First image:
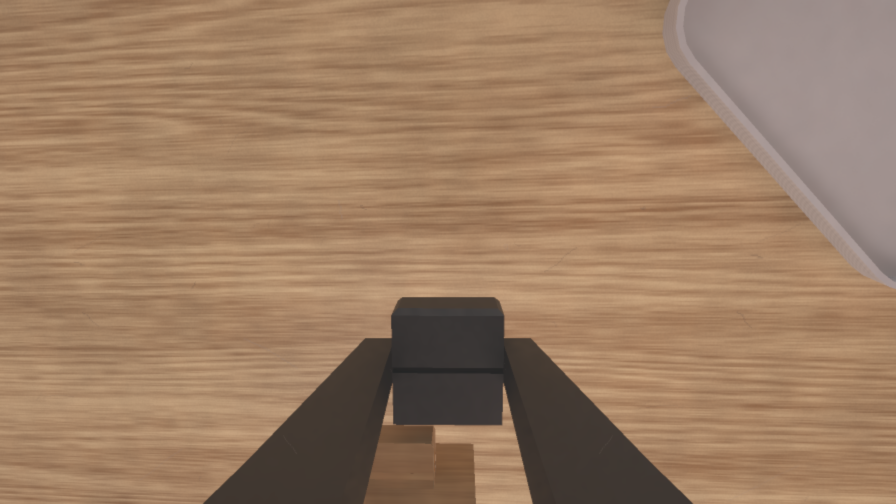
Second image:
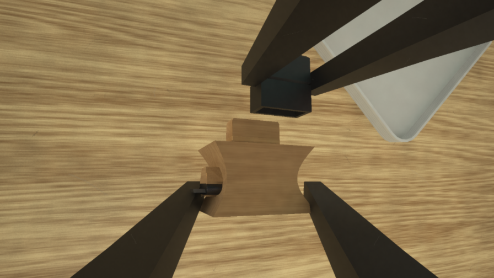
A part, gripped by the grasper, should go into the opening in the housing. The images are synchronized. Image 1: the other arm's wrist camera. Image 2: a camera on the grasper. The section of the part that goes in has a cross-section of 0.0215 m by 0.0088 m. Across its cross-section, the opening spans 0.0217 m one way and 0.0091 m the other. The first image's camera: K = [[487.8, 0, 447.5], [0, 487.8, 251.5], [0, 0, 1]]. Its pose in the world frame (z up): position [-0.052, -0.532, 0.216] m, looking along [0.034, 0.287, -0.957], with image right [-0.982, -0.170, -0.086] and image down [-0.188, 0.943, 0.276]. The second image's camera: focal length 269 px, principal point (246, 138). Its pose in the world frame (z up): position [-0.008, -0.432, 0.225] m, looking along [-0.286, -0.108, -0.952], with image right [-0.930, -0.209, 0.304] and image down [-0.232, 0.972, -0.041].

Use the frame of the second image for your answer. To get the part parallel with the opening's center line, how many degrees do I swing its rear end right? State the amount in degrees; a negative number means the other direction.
0
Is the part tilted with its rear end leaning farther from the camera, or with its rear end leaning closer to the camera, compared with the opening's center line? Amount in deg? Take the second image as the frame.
0°
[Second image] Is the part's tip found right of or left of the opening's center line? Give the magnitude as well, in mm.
left, 12.5 mm
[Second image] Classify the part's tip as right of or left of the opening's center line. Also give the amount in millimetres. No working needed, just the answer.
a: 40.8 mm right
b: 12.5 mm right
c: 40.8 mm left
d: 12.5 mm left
d
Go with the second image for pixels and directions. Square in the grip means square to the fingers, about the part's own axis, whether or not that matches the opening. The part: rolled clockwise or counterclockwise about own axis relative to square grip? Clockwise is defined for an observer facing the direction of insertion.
clockwise
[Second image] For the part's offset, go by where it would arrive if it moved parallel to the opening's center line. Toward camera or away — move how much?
6.4 mm away from the camera.
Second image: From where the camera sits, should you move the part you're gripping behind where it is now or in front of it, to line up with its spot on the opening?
Behind
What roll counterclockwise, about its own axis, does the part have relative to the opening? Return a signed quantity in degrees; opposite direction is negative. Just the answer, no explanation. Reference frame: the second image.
1
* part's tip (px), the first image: (391, 433)
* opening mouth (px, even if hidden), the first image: (448, 411)
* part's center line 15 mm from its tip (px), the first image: (392, 488)
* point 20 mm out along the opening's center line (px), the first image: (448, 485)
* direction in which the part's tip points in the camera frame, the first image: [0.00, -0.99, -0.16]
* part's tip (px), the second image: (252, 122)
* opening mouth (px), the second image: (280, 112)
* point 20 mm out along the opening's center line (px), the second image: (281, 155)
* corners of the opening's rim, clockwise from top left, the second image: (255, 112), (263, 107), (306, 112), (295, 116)
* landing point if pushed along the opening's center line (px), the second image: (252, 109)
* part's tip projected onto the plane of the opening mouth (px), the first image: (390, 411)
